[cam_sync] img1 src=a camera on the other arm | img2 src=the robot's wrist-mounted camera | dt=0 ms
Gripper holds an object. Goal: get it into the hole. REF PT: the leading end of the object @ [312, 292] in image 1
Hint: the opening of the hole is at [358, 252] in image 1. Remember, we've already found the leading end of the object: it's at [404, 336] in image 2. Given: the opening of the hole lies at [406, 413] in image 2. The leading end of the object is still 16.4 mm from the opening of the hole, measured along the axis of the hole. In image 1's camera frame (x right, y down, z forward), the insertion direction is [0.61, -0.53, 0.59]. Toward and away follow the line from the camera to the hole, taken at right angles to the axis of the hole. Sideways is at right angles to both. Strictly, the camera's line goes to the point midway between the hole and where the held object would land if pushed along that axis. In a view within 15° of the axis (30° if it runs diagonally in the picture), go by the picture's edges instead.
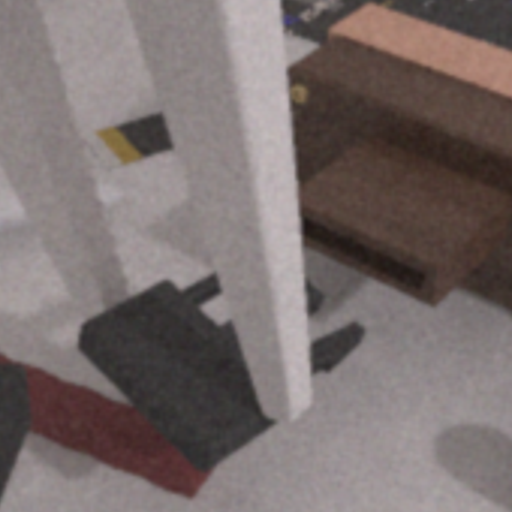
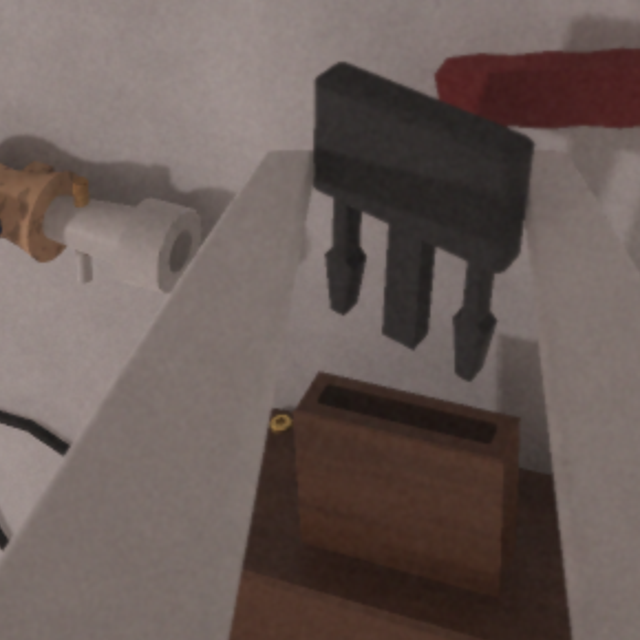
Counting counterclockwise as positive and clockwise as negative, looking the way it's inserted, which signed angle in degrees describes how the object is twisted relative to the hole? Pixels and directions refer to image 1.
-14°

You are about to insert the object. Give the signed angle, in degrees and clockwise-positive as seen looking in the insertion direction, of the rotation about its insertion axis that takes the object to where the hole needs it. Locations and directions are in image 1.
-14°

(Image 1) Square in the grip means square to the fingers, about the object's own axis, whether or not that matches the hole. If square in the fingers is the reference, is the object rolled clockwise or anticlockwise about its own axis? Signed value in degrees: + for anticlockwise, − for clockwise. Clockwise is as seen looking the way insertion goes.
-32
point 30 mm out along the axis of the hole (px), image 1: [271, 328]
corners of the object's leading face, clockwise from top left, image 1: [266, 241], [366, 330], [359, 345], [261, 257]
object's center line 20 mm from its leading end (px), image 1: [242, 335]
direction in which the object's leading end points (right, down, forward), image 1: [0.68, -0.42, 0.59]
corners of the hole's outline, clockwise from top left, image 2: [327, 383], [499, 423], [490, 445], [315, 402]
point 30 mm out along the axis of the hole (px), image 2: [403, 268]
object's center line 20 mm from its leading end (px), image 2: [411, 243]
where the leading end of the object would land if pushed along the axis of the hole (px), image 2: [406, 413]
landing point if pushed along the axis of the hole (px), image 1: [358, 252]

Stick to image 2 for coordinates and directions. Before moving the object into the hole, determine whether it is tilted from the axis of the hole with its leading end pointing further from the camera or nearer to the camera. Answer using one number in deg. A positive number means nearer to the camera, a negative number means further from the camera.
-6

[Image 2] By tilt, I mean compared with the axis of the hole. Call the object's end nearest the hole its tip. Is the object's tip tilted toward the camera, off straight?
No.
